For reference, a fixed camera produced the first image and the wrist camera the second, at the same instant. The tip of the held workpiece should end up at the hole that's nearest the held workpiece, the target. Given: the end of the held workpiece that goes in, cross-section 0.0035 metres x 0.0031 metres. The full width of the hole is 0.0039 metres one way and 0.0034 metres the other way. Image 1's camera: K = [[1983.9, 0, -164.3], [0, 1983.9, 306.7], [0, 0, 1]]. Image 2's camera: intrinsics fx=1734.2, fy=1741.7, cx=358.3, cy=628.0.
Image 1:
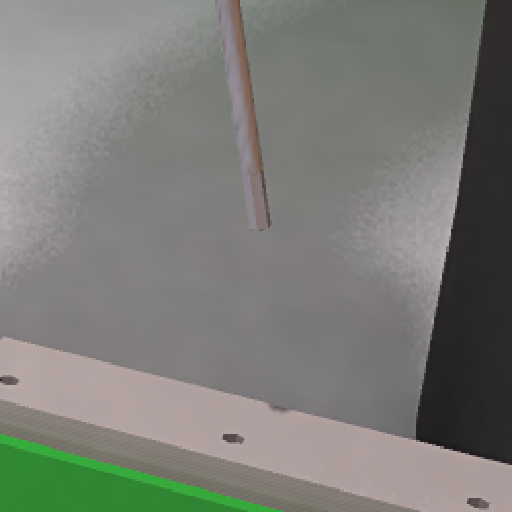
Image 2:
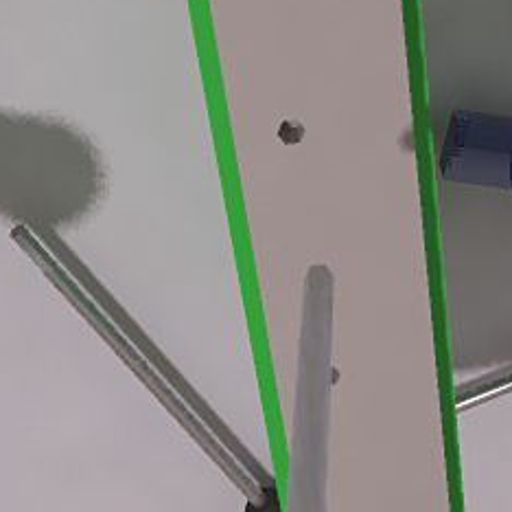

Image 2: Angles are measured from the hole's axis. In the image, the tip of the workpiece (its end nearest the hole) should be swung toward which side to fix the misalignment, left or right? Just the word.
left
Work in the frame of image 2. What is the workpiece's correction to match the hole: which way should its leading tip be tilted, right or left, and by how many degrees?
Left, 4 degrees
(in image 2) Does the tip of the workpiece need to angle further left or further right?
Further left
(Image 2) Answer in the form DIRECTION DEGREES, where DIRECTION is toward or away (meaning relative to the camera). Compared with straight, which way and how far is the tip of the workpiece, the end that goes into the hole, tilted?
away 15
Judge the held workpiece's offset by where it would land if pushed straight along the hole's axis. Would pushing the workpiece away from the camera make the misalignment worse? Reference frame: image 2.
No
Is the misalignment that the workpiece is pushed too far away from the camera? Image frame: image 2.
No
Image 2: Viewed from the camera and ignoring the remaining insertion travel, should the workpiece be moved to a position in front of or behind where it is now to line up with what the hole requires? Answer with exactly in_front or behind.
behind
